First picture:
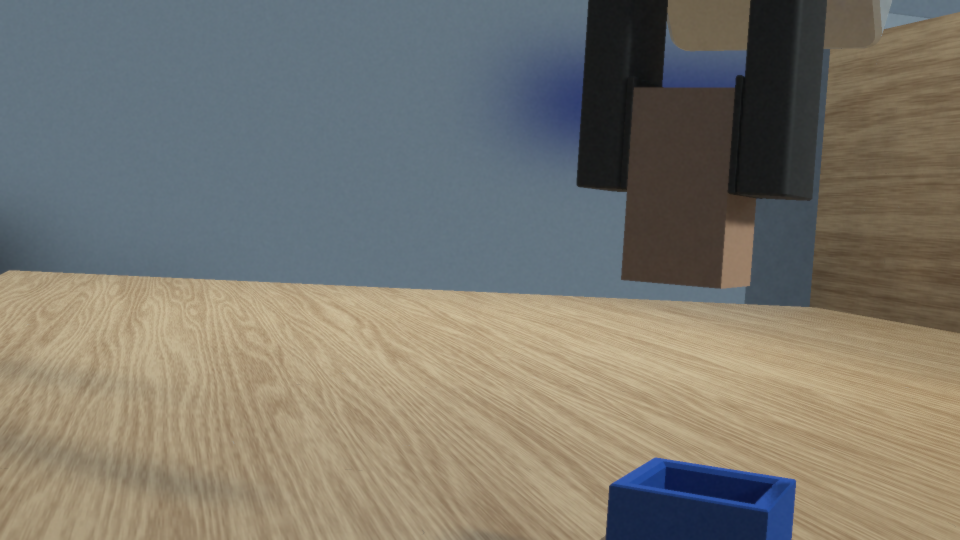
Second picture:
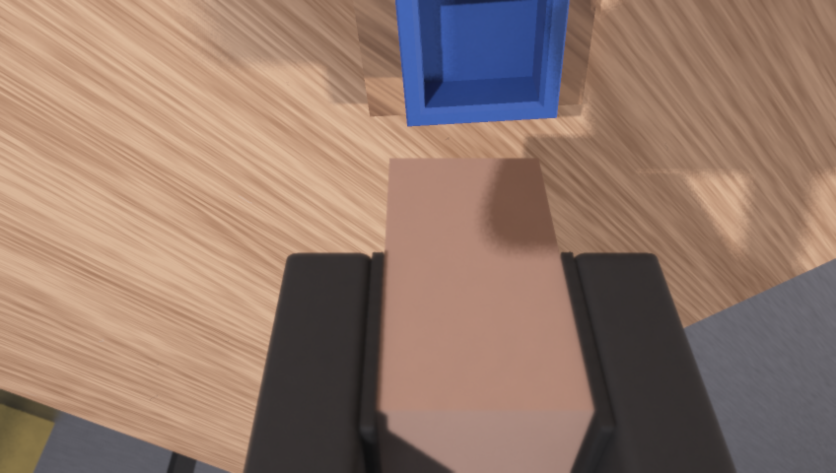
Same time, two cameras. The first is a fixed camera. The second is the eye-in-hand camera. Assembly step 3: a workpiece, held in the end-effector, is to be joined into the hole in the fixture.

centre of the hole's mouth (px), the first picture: (706, 481)
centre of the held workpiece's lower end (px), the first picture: (686, 283)
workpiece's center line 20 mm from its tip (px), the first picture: (693, 189)
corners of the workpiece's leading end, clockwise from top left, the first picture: (620, 280), (656, 277), (749, 285), (720, 288)
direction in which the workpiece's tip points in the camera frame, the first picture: [-0.06, 1.00, 0.05]
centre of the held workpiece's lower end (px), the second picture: (460, 212)
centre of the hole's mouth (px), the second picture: (482, 55)
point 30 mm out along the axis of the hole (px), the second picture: (496, 145)
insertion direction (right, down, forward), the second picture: [0.00, -0.71, 0.71]
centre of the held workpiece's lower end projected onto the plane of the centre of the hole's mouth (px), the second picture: (449, 71)
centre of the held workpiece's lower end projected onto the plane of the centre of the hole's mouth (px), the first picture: (671, 479)
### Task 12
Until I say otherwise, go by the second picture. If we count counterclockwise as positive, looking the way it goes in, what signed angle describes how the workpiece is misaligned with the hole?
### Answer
-4°
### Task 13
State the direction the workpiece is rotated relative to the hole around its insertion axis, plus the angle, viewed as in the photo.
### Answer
clockwise, 4°
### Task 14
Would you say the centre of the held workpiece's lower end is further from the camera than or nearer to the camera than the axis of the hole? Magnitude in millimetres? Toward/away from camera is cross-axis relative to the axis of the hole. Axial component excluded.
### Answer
2.5 mm further
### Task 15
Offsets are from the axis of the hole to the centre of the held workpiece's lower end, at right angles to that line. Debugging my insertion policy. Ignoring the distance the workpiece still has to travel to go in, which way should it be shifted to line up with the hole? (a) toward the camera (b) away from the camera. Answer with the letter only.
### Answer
a
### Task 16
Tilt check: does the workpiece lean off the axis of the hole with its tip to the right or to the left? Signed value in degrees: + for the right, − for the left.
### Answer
0
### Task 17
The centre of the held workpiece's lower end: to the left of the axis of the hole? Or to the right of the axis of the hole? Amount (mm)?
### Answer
7.0 mm left
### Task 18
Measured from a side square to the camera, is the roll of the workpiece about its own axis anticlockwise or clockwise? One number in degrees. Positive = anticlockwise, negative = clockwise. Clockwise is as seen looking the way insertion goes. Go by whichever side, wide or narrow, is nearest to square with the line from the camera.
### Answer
-6
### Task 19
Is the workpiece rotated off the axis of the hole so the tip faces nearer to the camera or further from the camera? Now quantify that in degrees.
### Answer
0 deg
